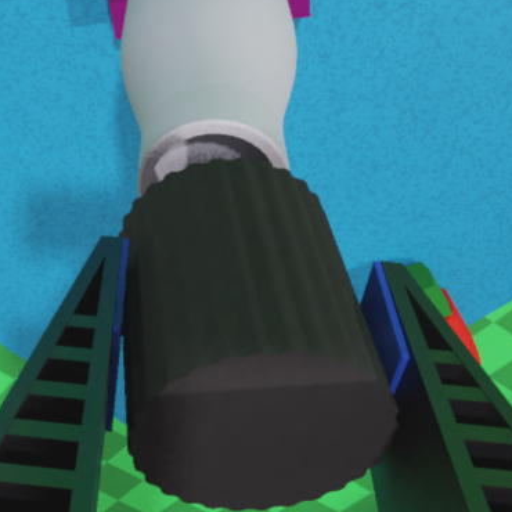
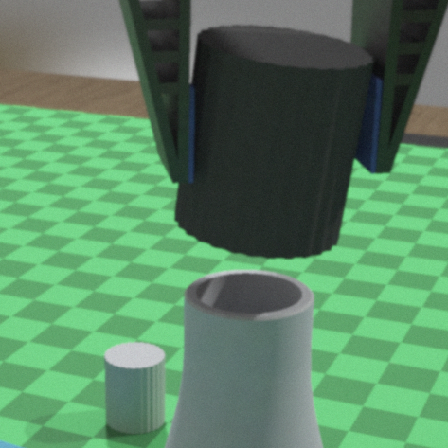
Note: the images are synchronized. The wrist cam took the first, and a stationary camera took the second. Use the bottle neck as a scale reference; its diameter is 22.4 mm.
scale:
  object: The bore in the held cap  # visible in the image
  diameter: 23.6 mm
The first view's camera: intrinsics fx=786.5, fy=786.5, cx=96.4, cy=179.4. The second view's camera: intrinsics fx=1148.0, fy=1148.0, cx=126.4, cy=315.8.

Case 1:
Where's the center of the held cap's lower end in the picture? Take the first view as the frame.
[221, 241]
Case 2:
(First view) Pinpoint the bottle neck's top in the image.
[213, 187]
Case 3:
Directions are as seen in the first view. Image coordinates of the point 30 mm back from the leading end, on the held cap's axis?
[260, 435]
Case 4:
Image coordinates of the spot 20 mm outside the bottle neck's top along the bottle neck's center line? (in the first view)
[217, 277]
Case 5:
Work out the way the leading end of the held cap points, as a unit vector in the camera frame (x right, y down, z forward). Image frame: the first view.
[-0.01, -0.61, 0.79]
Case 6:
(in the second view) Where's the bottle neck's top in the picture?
[248, 292]
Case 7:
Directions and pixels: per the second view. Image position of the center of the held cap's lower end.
[256, 226]
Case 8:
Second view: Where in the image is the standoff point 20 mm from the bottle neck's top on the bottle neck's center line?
[252, 181]
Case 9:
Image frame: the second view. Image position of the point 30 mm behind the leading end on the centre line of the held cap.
[284, 49]
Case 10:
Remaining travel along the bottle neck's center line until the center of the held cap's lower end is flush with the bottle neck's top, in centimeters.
1.22 cm
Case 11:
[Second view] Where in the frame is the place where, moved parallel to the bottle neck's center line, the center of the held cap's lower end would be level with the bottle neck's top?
[253, 292]
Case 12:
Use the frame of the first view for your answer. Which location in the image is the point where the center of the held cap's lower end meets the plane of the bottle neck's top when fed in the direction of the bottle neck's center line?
[218, 189]
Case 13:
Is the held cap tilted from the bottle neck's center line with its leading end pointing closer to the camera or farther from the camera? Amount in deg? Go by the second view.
Farther, 2 degrees
